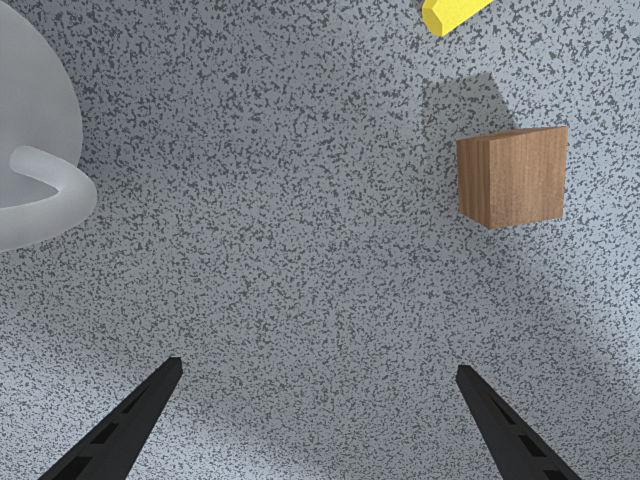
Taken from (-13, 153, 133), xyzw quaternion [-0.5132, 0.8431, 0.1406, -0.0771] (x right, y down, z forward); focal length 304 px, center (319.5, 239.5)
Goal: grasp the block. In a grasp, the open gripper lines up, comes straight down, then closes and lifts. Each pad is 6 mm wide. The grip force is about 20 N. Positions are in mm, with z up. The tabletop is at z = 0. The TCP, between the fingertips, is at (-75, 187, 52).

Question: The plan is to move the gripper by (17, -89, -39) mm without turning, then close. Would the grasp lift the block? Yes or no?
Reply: Yes

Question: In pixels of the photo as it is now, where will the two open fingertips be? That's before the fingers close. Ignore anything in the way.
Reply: (389, 177) and (620, 182)
